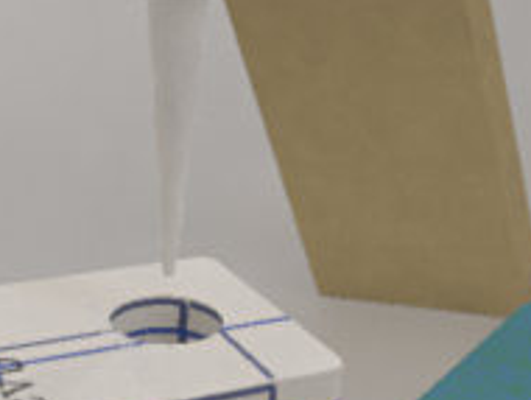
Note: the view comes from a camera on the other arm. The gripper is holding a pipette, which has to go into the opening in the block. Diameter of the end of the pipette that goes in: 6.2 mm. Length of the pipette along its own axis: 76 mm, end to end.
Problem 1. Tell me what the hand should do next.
It's lined up and straight, so guide it straight in.
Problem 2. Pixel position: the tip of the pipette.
(168, 274)
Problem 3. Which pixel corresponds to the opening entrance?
(166, 318)
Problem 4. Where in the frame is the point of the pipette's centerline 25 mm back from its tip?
(175, 44)
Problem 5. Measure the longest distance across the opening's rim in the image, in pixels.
114 px
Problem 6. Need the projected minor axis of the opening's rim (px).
49 px
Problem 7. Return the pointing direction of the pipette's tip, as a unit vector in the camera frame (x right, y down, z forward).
[-0.01, 0.94, 0.34]
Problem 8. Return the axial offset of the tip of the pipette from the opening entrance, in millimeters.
5.0 mm
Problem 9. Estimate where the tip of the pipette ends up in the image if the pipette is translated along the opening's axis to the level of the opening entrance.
(167, 317)
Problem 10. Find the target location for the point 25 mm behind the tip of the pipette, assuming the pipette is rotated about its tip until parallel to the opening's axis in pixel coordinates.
(175, 44)
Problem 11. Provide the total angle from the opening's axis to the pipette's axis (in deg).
0°
